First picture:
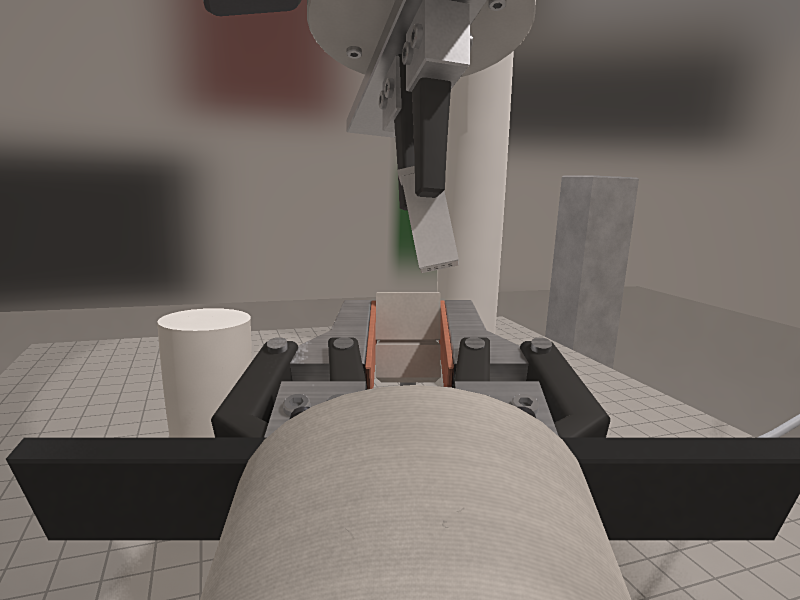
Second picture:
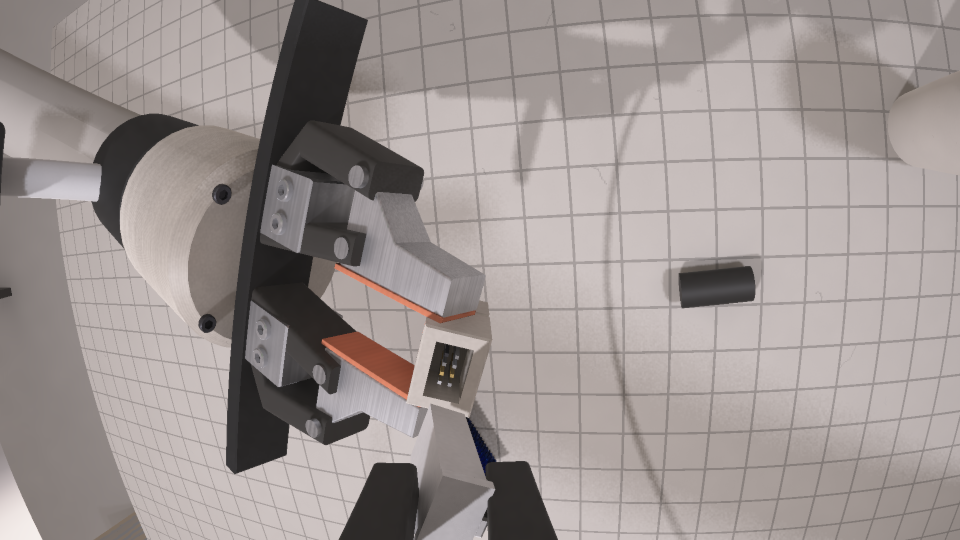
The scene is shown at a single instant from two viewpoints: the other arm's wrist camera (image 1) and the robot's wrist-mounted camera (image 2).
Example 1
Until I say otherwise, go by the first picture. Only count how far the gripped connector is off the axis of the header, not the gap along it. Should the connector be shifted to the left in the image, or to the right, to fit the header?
It should be shifted to the left.

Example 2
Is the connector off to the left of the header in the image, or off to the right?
It's off to the right.

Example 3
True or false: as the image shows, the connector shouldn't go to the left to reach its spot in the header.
False

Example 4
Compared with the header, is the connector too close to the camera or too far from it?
Too far

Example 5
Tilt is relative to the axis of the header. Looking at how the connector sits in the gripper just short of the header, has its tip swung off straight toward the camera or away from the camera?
Its tip has swung 4° toward the camera.

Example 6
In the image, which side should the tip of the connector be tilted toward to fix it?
Left

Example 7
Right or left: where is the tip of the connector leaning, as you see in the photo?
right

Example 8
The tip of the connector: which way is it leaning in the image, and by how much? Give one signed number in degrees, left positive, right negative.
-11°
